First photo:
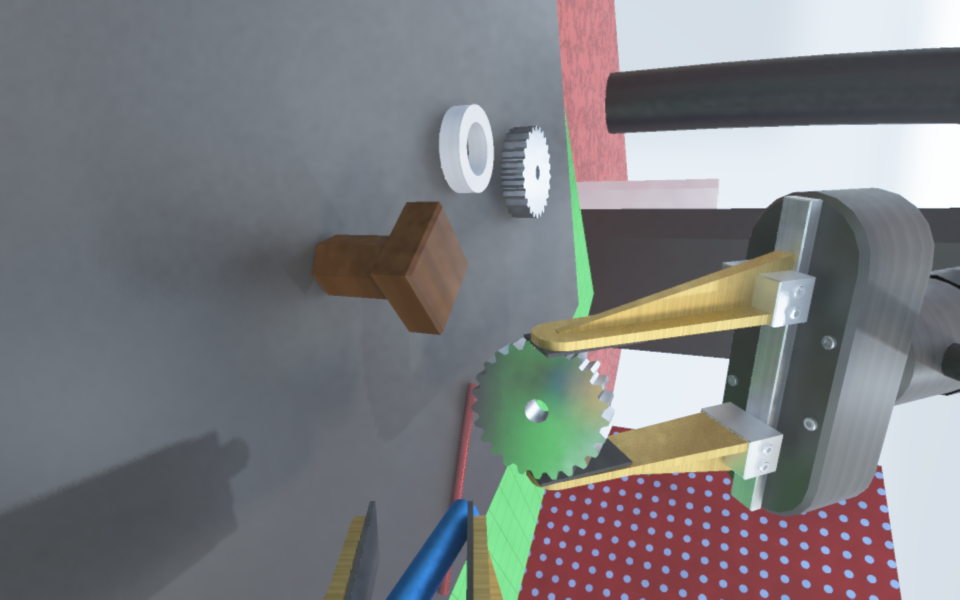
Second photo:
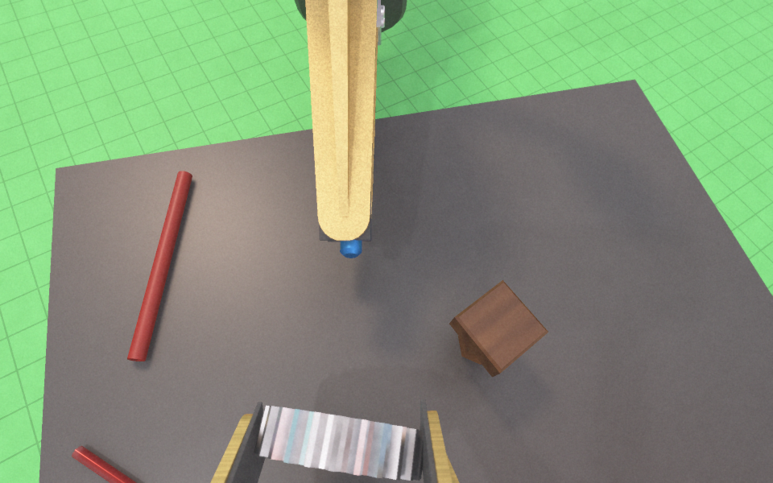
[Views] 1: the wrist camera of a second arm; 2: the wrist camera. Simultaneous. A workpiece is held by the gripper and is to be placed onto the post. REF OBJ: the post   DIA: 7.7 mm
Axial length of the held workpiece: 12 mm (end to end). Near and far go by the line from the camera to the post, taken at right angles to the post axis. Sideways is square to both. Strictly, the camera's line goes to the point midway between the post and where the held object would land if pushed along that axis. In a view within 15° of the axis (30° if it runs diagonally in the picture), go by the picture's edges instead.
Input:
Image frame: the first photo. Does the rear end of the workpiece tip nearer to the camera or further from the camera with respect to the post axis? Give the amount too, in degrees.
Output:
9 degrees further

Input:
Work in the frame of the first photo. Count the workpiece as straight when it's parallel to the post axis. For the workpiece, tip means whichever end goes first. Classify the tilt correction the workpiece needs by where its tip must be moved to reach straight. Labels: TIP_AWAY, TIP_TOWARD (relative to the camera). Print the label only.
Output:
TIP_AWAY
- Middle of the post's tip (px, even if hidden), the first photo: [467, 508]
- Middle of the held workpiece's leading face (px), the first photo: [536, 411]
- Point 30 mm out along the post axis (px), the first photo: [507, 445]
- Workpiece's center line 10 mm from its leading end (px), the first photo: [544, 402]
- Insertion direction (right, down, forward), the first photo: [-0.38, 0.29, -0.88]
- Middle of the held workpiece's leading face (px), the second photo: [345, 419]
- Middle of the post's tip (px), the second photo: [350, 255]
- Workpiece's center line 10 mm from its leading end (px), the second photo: [339, 455]
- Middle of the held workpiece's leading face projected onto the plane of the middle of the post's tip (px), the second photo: [349, 253]
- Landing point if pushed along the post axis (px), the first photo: [473, 512]
